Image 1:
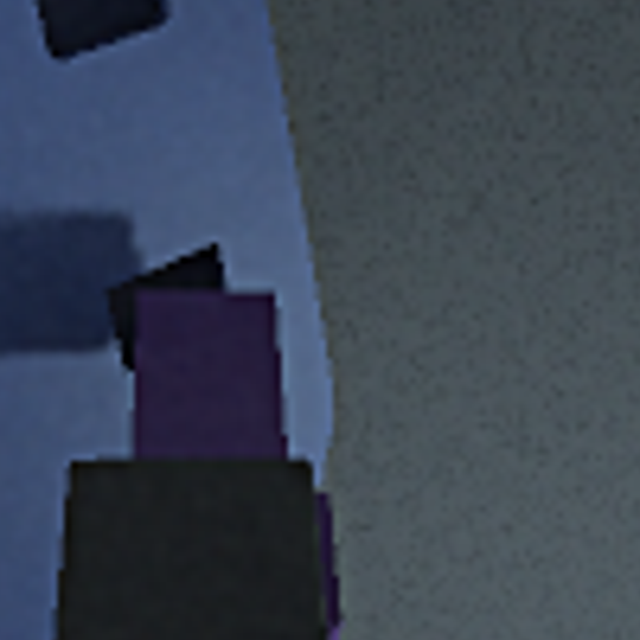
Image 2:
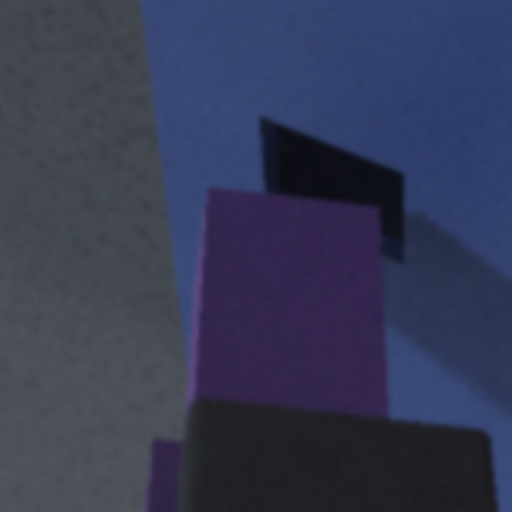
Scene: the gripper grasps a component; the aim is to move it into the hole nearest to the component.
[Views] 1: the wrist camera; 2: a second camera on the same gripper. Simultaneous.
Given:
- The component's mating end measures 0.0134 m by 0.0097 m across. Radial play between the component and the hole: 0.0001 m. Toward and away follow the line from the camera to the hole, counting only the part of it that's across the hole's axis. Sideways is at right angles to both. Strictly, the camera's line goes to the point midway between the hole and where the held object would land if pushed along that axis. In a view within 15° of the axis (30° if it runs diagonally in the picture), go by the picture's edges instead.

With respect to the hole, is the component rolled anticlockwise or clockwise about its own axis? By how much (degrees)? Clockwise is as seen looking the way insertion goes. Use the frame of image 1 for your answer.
Clockwise, 8 deg
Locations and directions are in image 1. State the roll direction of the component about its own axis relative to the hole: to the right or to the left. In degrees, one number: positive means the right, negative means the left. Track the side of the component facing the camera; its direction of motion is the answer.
8
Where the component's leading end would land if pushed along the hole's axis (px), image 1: [171, 308]
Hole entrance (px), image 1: [171, 307]
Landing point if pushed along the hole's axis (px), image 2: [332, 191]
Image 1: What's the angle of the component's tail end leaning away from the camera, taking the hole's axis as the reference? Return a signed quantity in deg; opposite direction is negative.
-17
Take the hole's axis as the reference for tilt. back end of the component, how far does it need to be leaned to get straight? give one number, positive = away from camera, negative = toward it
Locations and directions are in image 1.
+17°
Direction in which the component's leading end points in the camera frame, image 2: [0.00, -0.70, 0.71]
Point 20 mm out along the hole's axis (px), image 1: [279, 369]
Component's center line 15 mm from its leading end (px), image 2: [283, 363]
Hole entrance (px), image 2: [332, 190]
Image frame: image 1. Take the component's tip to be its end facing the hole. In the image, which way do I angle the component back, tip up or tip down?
Tip down
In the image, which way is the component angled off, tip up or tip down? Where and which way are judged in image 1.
Tip up
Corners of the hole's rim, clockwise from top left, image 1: [104, 289], [217, 241], [234, 325], [125, 374]
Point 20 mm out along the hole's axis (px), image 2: [191, 346]
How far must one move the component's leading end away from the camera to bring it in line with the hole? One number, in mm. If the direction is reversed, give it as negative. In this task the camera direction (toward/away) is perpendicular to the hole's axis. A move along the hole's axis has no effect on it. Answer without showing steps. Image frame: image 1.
0.0
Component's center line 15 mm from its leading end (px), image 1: [208, 422]
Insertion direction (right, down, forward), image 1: [-0.51, -0.42, 0.75]
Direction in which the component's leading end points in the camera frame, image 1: [0.00, -0.70, 0.71]
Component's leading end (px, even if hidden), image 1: [207, 328]
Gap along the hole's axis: 7.1 mm
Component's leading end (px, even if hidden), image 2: [285, 244]
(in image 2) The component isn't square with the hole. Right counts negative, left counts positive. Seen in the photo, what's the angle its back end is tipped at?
-23°
